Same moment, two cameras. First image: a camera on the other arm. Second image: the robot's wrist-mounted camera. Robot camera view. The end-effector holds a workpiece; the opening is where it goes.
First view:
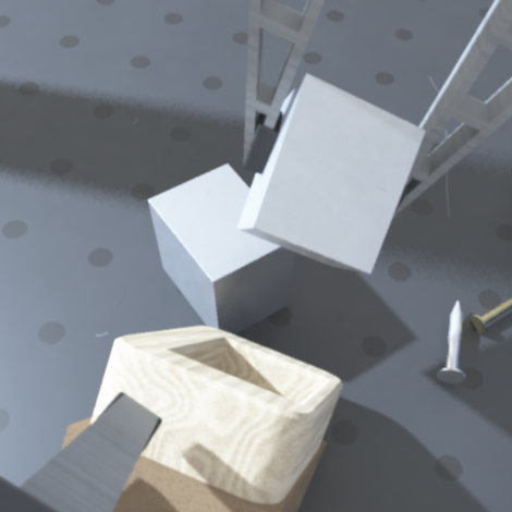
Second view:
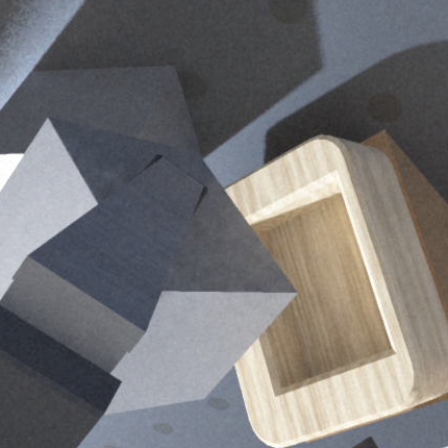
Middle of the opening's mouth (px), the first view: (258, 365)
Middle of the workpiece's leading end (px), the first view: (297, 249)
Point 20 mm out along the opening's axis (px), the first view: (276, 313)
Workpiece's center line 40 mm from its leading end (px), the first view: (337, 138)
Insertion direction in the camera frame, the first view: [-0.34, 0.92, 0.21]
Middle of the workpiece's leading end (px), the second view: (201, 271)
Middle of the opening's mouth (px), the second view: (305, 284)
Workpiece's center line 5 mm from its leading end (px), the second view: (188, 271)
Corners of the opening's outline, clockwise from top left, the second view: (233, 229), (333, 177), (389, 349), (277, 389)
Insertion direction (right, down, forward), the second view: [0.53, 0.08, 0.84]
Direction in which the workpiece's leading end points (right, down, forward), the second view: [0.55, 0.12, 0.83]
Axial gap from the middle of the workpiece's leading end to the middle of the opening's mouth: 43 mm
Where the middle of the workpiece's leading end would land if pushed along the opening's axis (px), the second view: (296, 270)
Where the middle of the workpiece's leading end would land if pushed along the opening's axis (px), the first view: (258, 362)
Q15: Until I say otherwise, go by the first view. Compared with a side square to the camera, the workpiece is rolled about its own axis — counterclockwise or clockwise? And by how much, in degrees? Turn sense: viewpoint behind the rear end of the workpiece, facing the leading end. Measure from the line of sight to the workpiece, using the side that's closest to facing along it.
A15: Counterclockwise, 11°
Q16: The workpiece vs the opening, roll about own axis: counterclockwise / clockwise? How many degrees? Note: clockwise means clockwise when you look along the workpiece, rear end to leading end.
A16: Counterclockwise, 23°
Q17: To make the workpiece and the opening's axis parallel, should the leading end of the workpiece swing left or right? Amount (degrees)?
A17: Right, 1°
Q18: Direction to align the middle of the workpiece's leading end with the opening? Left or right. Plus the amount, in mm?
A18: 0 mm
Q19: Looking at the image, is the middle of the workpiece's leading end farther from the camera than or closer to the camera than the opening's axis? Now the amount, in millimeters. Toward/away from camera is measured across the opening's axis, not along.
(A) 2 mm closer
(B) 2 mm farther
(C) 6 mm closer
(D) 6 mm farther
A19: D
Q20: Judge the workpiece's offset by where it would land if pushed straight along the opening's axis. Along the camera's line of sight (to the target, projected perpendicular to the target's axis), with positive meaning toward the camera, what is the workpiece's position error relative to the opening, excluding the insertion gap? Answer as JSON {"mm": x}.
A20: {"mm": -6}
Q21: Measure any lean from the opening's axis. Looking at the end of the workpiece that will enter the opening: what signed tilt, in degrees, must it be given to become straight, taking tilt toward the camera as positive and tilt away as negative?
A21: -3°
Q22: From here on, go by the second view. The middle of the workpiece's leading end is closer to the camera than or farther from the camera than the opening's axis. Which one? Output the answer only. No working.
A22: Farther
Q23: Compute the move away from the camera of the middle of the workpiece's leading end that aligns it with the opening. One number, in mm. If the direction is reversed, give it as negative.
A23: -3
